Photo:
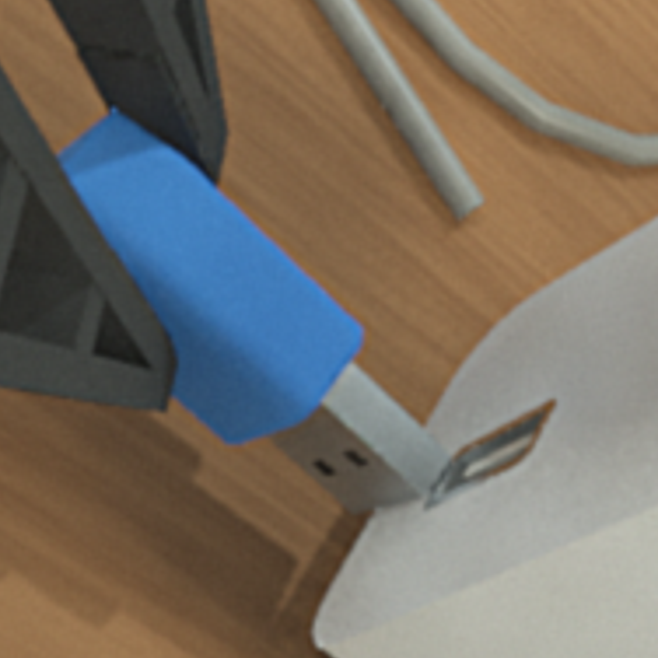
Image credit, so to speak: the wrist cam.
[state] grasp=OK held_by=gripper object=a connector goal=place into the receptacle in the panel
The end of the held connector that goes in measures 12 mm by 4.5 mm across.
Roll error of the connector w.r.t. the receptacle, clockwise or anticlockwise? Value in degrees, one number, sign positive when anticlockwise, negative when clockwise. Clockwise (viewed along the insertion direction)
-8

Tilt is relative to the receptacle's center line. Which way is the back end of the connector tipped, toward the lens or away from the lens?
Toward the lens

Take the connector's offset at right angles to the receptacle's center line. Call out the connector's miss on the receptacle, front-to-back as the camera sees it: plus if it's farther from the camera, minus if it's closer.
+10.9 mm

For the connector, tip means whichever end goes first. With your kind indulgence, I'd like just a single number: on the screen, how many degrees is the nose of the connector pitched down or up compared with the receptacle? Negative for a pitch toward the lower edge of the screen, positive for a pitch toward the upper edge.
-2°

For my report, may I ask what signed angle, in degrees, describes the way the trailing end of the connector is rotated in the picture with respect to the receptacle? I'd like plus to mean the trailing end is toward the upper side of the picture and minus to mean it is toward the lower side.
+2°

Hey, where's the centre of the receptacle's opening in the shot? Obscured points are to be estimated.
x=489, y=456

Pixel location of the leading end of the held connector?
x=402, y=487

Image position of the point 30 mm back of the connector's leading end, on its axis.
x=124, y=233

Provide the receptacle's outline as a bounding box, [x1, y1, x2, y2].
[431, 408, 548, 501]

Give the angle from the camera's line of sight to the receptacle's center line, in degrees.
73°

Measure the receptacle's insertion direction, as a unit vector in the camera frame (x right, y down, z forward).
[0.69, 0.62, 0.38]

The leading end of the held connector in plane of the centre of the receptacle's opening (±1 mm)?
Yes

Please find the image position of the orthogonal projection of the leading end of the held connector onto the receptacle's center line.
x=484, y=451
